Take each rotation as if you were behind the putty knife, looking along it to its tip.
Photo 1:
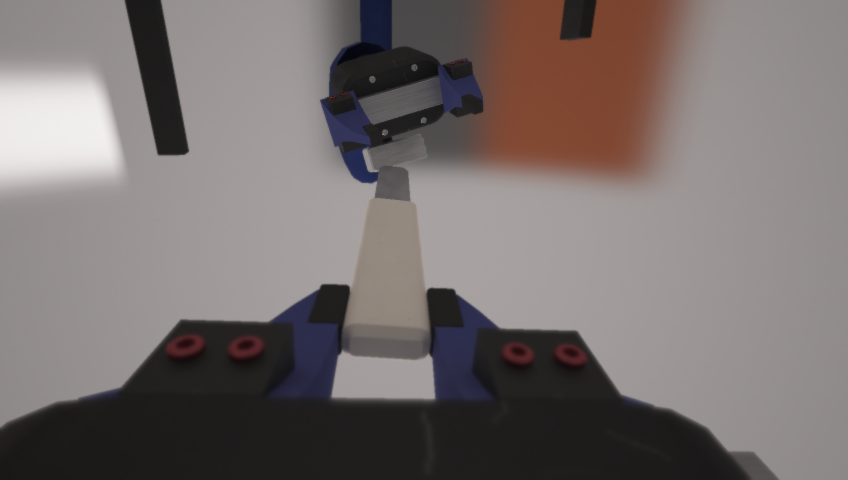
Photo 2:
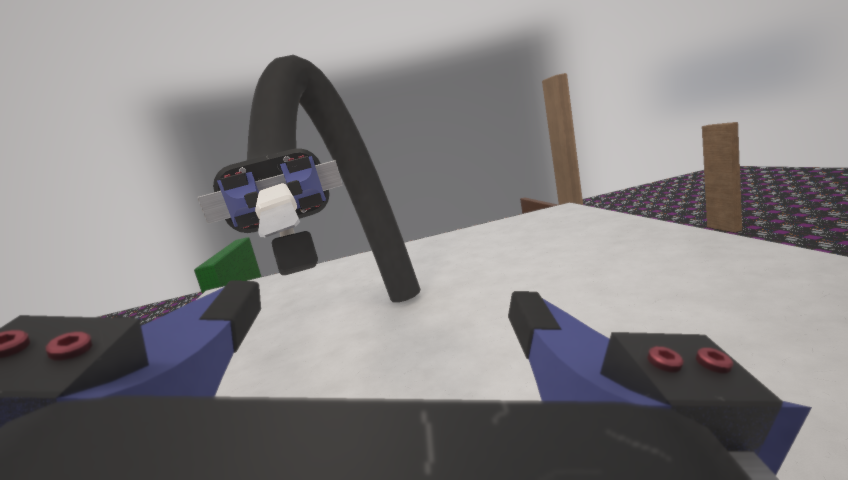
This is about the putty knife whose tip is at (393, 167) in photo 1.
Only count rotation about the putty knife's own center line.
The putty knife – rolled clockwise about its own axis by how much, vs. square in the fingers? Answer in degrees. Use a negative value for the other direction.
+3
